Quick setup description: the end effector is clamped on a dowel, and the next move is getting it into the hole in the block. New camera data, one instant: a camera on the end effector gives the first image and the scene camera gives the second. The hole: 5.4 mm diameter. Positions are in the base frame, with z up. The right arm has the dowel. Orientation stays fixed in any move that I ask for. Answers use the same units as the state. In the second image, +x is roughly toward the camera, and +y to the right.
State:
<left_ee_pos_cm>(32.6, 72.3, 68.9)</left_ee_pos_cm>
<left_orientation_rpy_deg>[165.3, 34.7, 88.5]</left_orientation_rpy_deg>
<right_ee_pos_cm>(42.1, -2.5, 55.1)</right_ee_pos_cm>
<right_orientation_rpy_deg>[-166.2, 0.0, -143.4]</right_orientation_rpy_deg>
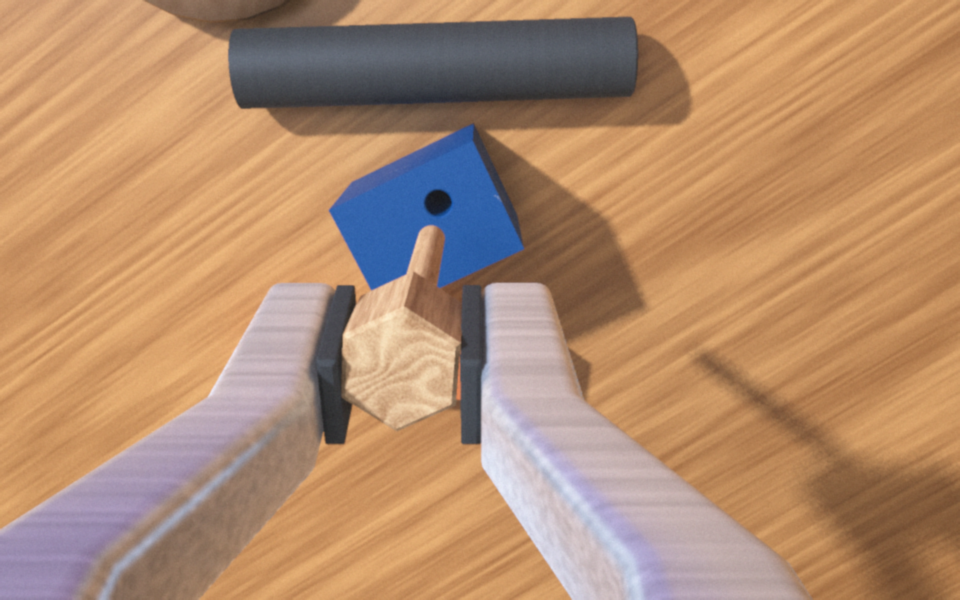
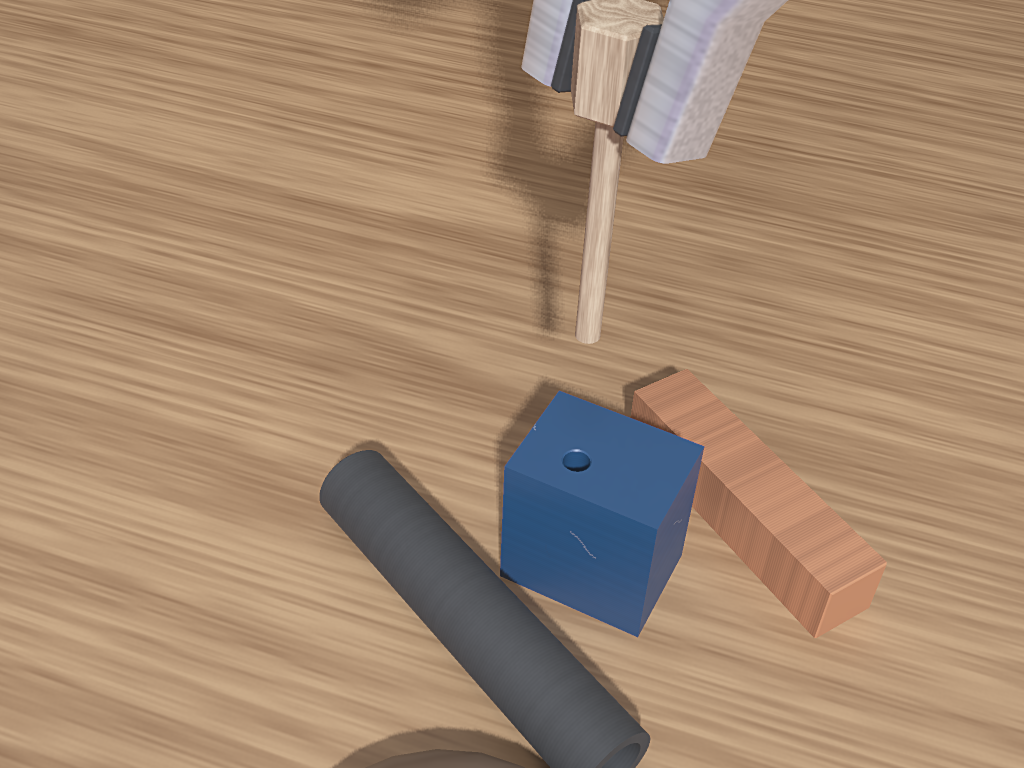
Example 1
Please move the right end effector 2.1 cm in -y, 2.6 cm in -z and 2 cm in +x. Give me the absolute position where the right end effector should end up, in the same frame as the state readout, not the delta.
(44.1, -4.6, 52.5)
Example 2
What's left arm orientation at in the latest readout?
[165.3, 34.7, 88.5]
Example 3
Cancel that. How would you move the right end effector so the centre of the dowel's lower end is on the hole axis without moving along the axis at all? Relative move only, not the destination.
(0.0, 0.0, 0.0)
